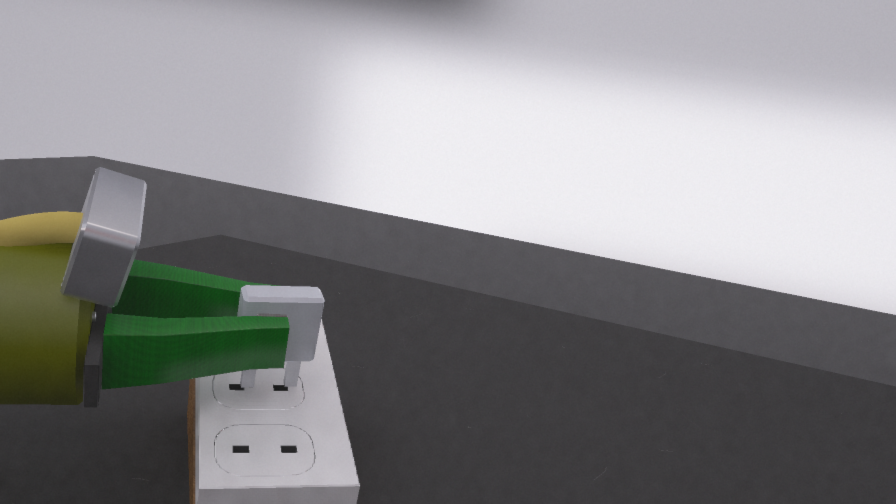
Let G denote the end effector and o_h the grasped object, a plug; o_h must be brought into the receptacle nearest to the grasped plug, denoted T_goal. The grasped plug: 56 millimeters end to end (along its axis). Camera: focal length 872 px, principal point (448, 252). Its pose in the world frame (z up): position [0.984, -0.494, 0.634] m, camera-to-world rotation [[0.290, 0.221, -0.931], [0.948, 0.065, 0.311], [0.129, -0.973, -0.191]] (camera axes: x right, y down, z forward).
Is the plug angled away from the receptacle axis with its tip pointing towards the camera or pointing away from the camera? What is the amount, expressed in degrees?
0°
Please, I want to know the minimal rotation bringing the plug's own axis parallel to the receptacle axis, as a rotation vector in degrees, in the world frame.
[1, 0, 0]
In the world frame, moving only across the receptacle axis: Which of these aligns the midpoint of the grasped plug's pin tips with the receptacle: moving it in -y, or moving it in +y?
-y
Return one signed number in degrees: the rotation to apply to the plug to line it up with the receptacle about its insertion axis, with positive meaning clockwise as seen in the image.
5
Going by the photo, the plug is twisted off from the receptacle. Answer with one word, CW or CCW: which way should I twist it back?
CW
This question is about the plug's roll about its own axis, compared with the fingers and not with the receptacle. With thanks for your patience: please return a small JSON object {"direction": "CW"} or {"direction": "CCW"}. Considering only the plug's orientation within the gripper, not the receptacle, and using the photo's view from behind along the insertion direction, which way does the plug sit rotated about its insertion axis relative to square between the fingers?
{"direction": "CCW"}
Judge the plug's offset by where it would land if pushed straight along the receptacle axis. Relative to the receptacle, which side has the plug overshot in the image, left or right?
Right
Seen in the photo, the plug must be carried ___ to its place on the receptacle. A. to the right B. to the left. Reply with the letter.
B
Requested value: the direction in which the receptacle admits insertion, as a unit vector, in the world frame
[-0.27, 0.00, -0.96]
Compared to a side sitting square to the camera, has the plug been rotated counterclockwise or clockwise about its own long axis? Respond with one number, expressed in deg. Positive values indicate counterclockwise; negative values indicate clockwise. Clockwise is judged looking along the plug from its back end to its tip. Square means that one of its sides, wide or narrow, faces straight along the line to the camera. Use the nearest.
14
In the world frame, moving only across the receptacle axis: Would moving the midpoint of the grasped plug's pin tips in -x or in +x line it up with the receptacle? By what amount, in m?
0.000 m
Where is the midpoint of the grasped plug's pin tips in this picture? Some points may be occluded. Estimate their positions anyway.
(268, 385)
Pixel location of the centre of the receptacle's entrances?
(258, 387)
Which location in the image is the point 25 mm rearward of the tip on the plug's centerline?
(275, 344)
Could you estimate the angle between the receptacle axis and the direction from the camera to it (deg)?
54
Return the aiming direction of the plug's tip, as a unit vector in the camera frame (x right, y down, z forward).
[-0.22, 0.88, 0.43]
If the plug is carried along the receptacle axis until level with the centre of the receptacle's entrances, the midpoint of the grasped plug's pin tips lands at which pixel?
(268, 388)
